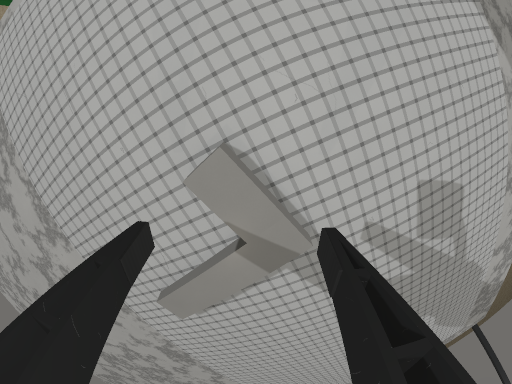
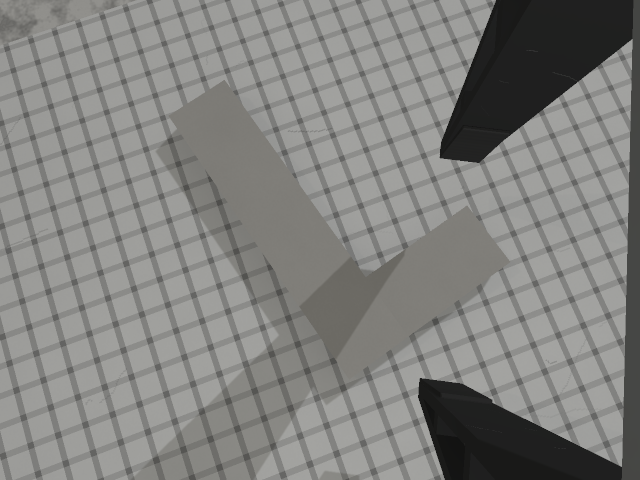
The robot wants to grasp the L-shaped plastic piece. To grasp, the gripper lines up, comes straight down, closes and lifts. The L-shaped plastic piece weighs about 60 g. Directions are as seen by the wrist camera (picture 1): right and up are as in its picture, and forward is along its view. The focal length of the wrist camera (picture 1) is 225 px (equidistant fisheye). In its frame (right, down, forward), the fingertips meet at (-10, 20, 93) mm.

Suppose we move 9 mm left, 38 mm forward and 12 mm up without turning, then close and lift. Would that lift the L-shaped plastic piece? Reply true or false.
false

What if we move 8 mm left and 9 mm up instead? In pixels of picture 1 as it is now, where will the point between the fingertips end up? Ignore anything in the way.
(212, 218)

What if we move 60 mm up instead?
(233, 101)

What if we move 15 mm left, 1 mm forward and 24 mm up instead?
(198, 183)

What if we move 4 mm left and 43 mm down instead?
(226, 325)

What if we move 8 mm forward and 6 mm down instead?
(234, 249)

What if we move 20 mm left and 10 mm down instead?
(188, 261)

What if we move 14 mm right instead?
(266, 240)

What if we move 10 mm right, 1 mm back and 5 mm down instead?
(257, 253)
